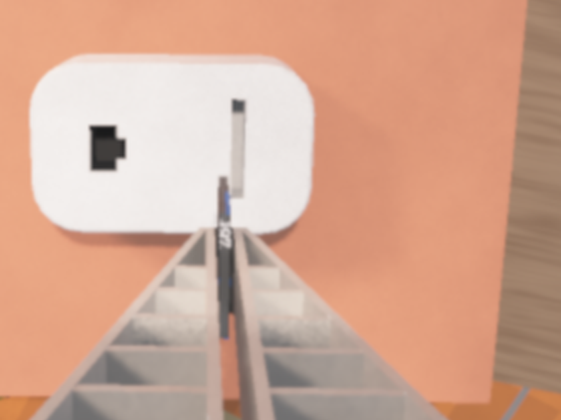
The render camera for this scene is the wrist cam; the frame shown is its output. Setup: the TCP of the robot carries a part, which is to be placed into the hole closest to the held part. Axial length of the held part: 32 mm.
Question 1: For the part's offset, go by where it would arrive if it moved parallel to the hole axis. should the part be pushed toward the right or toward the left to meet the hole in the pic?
toward the right
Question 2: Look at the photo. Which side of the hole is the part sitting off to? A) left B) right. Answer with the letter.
A
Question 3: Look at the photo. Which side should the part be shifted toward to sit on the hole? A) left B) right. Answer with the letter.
B
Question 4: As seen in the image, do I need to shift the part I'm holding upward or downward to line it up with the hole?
upward
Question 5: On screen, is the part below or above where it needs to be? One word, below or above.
below
